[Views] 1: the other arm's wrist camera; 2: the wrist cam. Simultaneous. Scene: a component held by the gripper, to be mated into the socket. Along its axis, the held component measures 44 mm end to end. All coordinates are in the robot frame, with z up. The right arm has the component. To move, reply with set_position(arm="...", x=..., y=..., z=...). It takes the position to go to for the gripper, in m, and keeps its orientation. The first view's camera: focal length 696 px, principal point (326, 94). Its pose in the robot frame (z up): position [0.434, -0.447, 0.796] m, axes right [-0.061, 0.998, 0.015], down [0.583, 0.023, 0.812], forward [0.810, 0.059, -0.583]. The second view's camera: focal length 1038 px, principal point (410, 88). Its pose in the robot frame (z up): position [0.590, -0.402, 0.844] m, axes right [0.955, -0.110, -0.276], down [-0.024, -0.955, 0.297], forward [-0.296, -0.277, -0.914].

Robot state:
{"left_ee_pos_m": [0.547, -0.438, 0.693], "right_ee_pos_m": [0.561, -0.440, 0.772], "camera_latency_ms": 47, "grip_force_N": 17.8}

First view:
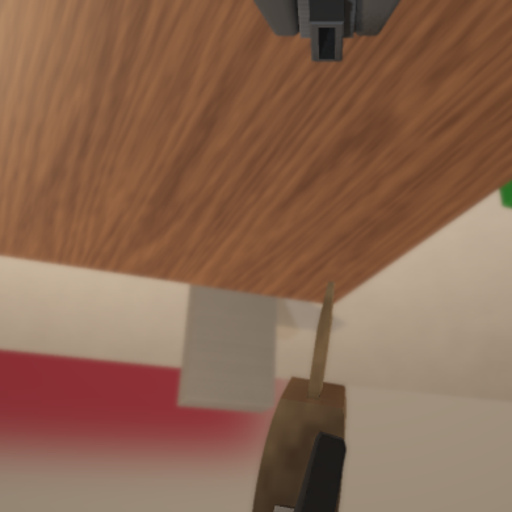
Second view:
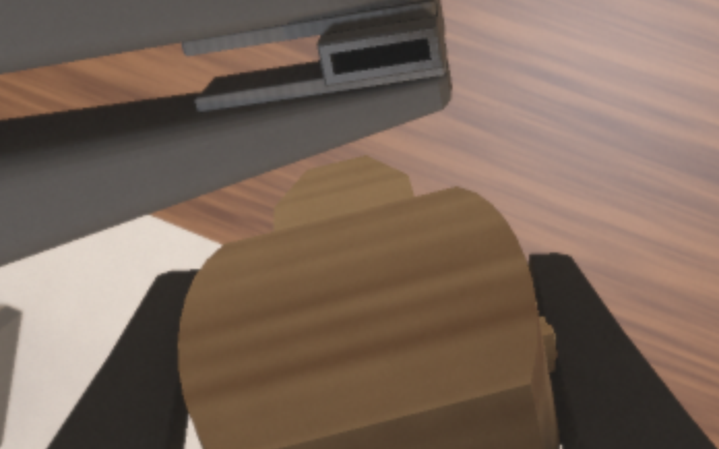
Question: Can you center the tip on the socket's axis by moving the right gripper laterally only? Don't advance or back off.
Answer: set_position(arm="right", x=0.562, y=-0.441, z=0.772)

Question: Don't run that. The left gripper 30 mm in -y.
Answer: set_position(arm="left", x=0.547, y=-0.468, z=0.693)
